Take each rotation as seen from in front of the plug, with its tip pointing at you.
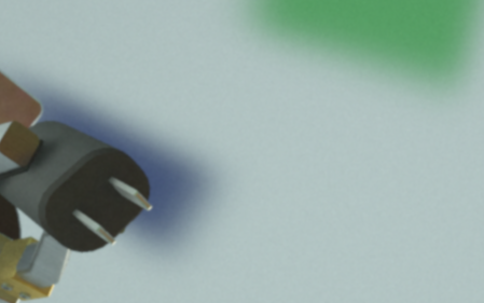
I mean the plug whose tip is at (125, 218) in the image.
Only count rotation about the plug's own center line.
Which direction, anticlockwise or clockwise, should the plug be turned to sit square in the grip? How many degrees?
8° anticlockwise
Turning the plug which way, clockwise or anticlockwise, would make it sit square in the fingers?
Anticlockwise
